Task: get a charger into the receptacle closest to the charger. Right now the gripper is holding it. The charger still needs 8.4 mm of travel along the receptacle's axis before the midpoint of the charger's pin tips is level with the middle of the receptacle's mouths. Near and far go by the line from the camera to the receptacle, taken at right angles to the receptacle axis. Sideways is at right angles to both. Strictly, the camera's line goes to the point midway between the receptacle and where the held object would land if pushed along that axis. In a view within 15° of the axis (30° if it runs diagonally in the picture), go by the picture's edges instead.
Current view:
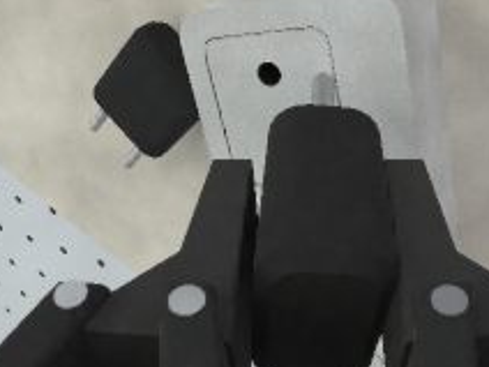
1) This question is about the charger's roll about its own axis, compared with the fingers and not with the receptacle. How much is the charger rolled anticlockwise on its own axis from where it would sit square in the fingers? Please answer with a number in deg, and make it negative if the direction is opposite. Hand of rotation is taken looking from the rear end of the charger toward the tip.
-6
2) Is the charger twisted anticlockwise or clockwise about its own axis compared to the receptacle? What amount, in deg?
Clockwise, 18 degrees
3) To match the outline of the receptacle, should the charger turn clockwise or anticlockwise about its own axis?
Anticlockwise
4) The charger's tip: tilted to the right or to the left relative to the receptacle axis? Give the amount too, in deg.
Left, 21 degrees
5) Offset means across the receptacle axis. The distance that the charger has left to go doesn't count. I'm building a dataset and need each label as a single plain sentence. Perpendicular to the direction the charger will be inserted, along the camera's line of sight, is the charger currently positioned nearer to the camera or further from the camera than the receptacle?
It is positioned nearer to the camera.
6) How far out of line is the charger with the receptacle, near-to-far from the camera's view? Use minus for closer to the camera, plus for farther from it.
-11 mm
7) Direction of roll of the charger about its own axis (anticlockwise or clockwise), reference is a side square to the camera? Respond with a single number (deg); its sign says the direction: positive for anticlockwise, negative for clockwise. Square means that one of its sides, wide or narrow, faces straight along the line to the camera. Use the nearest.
-6
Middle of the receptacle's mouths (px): [277, 113]
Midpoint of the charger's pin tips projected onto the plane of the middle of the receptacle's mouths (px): [330, 104]
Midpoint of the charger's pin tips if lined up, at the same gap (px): [262, 128]
